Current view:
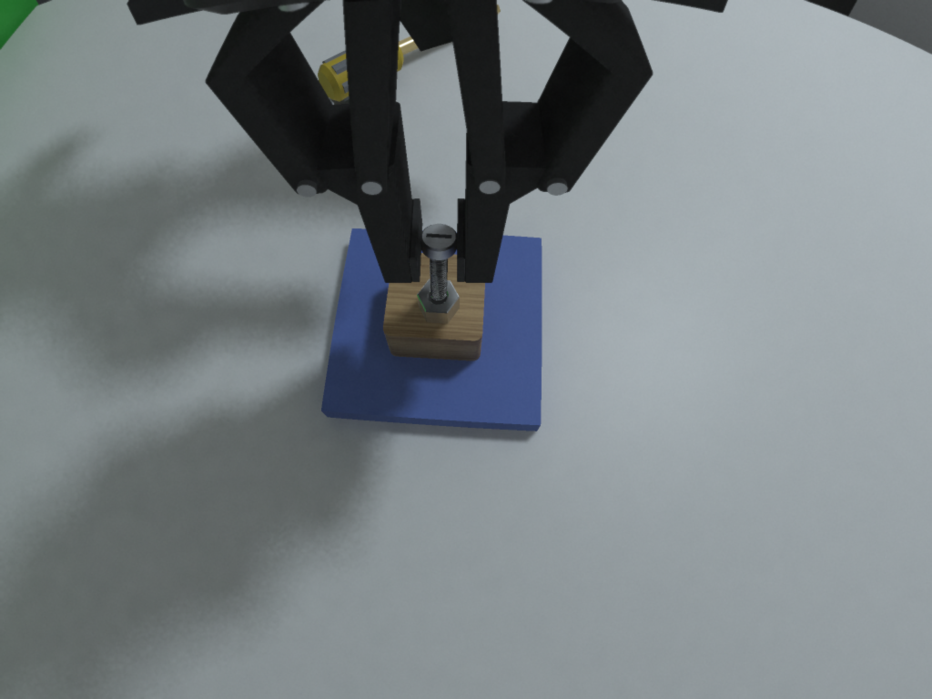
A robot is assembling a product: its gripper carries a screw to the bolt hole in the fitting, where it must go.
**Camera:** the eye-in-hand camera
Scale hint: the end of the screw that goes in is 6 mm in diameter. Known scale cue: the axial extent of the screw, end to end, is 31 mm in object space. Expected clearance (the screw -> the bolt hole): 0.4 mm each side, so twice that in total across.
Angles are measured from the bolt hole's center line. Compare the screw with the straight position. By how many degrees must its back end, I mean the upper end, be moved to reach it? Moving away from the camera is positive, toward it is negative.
-7.2°

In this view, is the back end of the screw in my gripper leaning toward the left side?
No
